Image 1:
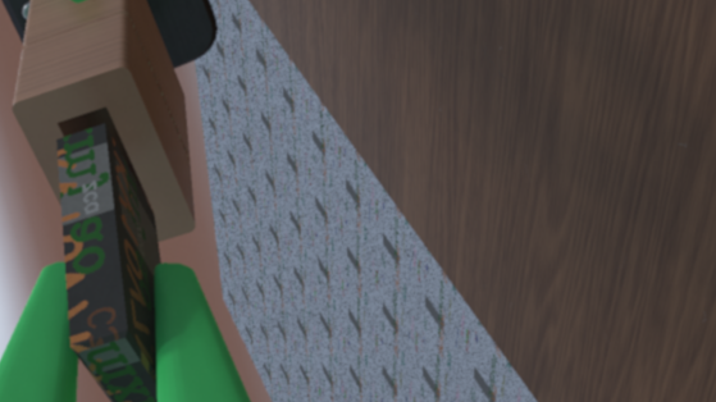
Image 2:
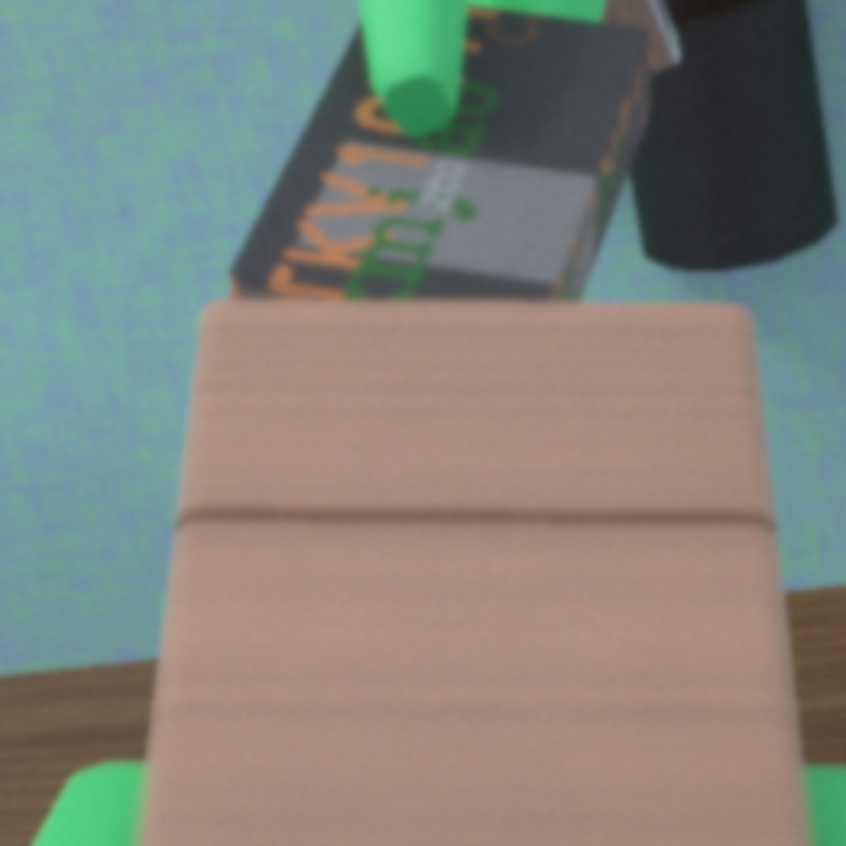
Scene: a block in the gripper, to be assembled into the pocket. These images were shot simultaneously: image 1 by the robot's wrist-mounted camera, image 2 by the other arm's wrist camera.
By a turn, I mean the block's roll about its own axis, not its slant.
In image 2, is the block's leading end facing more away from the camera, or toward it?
toward

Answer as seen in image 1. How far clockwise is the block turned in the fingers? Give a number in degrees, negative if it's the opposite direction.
-21

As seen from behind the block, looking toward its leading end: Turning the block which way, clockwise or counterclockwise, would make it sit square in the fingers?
clockwise

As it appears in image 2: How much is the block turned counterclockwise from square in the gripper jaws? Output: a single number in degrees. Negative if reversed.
-21
